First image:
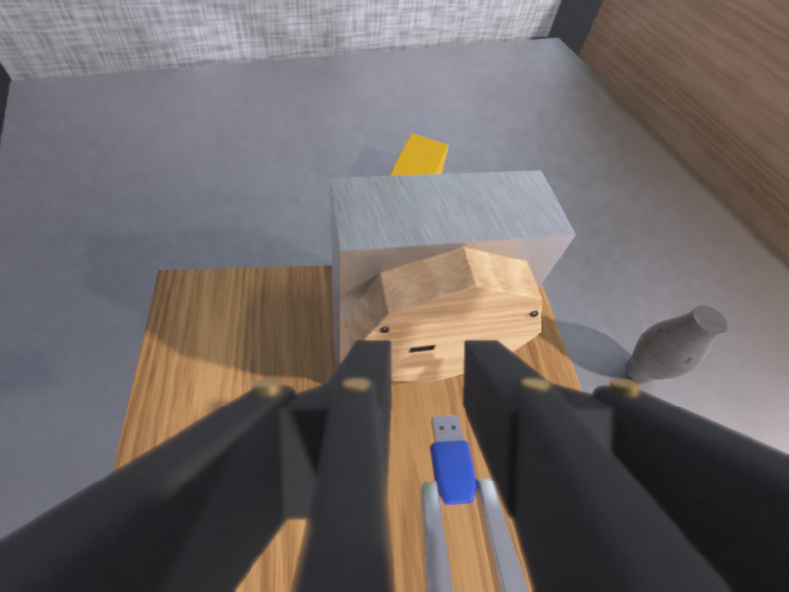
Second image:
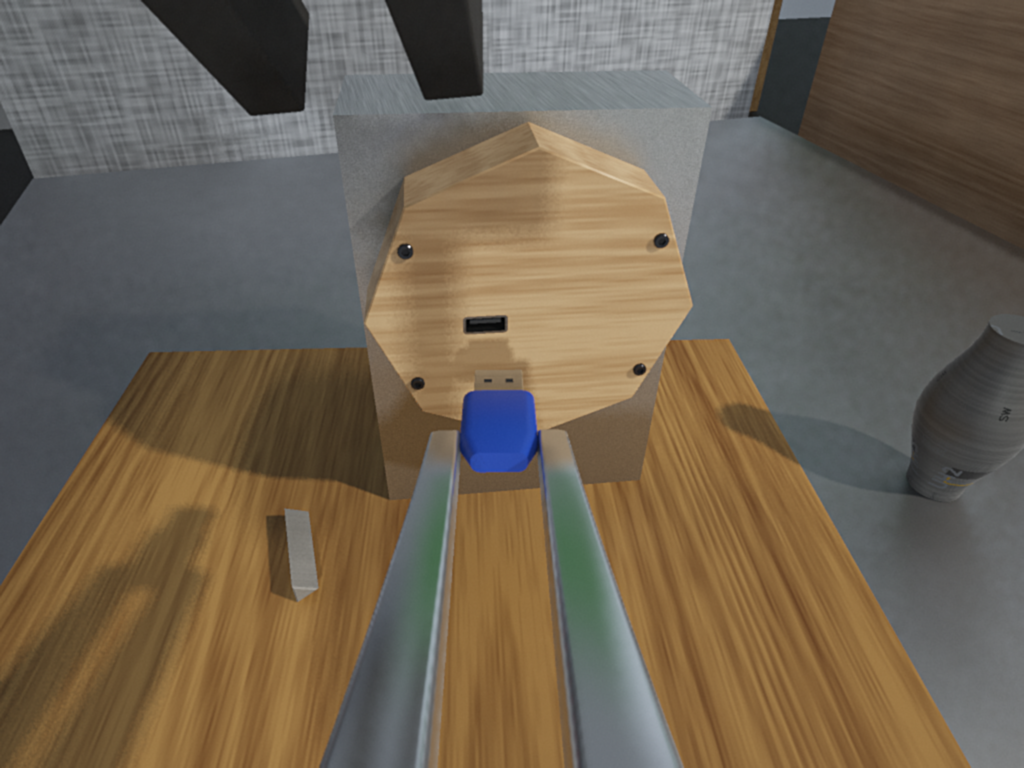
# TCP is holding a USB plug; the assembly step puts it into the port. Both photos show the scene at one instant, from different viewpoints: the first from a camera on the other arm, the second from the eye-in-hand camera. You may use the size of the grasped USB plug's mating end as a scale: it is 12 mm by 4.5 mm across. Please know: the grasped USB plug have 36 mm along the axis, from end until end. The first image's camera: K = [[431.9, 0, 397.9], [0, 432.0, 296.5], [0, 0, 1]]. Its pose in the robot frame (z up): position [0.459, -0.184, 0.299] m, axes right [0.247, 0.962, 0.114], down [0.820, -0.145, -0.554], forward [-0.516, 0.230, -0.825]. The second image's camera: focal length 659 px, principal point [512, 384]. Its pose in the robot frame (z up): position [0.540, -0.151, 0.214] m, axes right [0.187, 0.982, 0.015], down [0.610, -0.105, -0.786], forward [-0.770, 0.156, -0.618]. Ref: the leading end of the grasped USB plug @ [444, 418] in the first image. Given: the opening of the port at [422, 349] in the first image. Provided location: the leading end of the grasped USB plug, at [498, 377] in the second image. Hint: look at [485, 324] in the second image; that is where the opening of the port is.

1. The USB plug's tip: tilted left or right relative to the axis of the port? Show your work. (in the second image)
Tip at [498, 377]
30 mm back along its center line: [499, 446]
If it were straight, that would be at [512, 459]
The difference has a component of 11.4 px left
At about 4.59 px/mm, that's 11.4 / 4.59 = 2.5 mm
Its back end leans asin(2.5 / 30) = 5° that way, so its tip points right
=> right
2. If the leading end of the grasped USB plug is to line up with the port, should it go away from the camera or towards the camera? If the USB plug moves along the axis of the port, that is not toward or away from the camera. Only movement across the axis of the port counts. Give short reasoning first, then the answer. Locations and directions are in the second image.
The second image: tip at [498, 377], port at [485, 324]
The first image: tip at [444, 418], port at [422, 349]
Let g be the gap along the axis, d the offset away from the second image's camera, and s the offset to the right in the second image
s ≈ 1.1 mm
In the second image it looks 13.6 mm out along the axis: 0.55 g + 0.84 d = 13.6
In the first image it looks 32.4 mm out along the axis: 0.91 g + 0.41 d + 0.05 s = 32.4
Solving: g = 40.1 mm, d = -10.0 mm
=> away
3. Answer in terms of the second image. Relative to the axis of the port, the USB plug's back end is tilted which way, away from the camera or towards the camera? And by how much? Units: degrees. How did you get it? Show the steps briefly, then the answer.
If it were straight, the USB plug would be seen about 38° from end-on
It's seen about 30° from end-on
Its back end leans 38 - 30 = 8° towards the camera, so its tip points away from the camera
=> towards, 8°
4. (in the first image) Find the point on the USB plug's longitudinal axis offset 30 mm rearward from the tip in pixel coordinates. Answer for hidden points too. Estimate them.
[456, 487]
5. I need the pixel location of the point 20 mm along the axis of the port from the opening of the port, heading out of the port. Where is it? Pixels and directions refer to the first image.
[430, 385]
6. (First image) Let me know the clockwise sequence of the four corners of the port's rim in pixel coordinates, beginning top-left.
[411, 348], [434, 345], [433, 349], [410, 352]
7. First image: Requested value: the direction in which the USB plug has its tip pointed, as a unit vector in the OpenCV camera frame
[-0.10, -0.75, 0.65]
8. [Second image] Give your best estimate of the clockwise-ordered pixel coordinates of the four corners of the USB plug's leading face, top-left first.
[474, 369], [522, 369], [521, 384], [475, 384]
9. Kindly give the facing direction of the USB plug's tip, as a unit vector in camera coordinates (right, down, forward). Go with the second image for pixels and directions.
[-0.02, -0.51, 0.86]
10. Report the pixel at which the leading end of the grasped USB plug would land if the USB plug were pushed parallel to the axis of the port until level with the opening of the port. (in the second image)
[484, 296]
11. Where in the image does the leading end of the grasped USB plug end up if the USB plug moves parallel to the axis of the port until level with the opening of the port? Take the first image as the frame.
[425, 339]
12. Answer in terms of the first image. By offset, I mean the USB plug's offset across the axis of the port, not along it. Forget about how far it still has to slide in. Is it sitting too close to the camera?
Yes
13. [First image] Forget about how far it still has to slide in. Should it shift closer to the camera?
No
